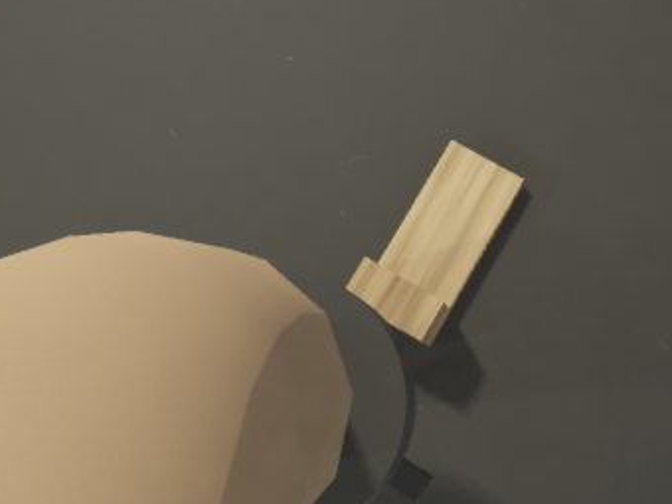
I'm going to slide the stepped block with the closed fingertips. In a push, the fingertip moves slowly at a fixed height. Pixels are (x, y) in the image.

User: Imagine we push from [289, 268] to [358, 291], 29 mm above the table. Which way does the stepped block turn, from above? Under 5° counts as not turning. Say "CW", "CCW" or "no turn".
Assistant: CCW
